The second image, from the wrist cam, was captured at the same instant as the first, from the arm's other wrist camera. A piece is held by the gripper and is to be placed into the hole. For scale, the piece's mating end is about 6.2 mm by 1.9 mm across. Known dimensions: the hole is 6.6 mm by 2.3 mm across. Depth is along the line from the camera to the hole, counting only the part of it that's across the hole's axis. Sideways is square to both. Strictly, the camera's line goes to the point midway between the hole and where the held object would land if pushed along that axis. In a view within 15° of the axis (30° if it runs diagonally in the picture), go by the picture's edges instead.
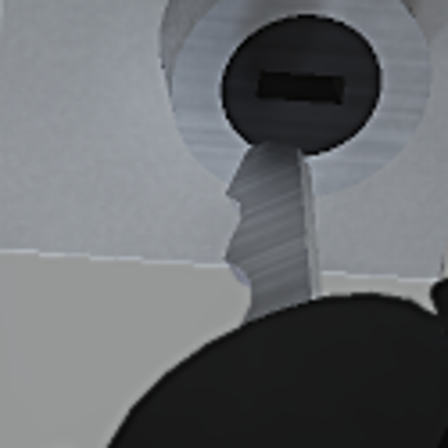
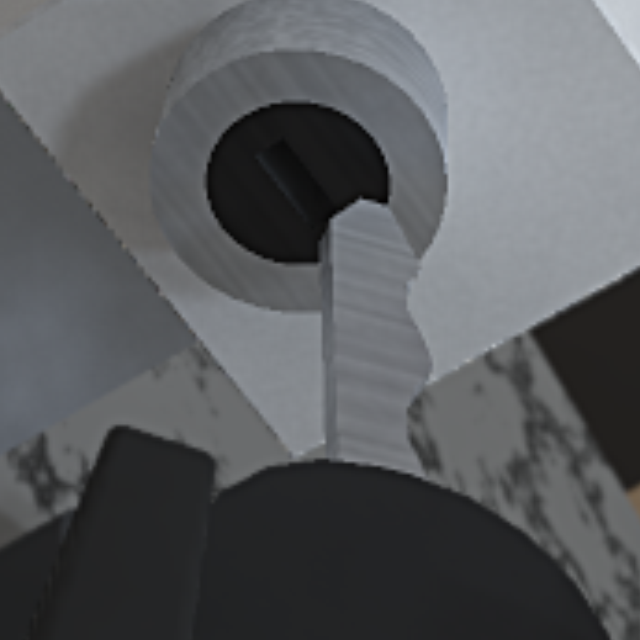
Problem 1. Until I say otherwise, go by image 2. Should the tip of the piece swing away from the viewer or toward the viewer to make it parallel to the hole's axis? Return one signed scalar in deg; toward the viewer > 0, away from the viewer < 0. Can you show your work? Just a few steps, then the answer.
Tip at [369, 214]
30 mm back along its center line: [392, 589]
If it were straight, that would be at [346, 544]
The difference has a component of 44.1 px away from the viewer
At about 16.52 px/mm, that's 44.1 / 16.52 = 2.7 mm
Its tail end leans asin(2.7 / 30) = 5° that way, so its tip points toward the viewer
Answer: -5

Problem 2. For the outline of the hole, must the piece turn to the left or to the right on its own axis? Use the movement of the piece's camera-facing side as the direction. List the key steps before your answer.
Across its tip, its midline runs from [356, 210] to [383, 217]
Matched to the hole, that would run from [361, 204] to [377, 223]
So it's rolled about 35° to the left
Answer: Right

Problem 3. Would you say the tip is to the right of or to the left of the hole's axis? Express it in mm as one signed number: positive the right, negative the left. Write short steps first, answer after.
Tip at [369, 214], hole at [297, 184]
Gap along the axis ≈ 3.5 mm
Pushed straight in, it lands at [371, 184]
Its miss has a component of 73.4 px to the right
Scale that way ≈ 15.22 px/mm
Offset = 73.4 / 15.22 = 4.8 mm
Answer: 4.8

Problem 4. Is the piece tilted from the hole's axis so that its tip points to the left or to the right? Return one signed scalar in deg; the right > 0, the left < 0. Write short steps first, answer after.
Tip at [369, 214]
30 mm back along its center line: [392, 589]
If it were straight, that would be at [346, 544]
The difference has a component of 51.3 px to the right
At about 19.95 px/mm, that's 51.3 / 19.95 = 2.6 mm
Its tail end leans asin(2.6 / 30) = 5° that way, so its tip points to the left
Answer: -5
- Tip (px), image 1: [264, 154]
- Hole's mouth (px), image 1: [300, 87]
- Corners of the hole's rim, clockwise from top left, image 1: [260, 70], [346, 76], [341, 103], [255, 97]
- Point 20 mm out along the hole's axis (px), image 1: [351, 226]
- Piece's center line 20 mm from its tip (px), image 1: [273, 303]
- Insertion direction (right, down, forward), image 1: [0.03, -0.44, 0.90]
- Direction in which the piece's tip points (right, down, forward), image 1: [0.15, -0.44, 0.89]
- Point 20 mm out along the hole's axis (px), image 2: [272, 373]
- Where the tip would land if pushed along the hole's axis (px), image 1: [257, 131]
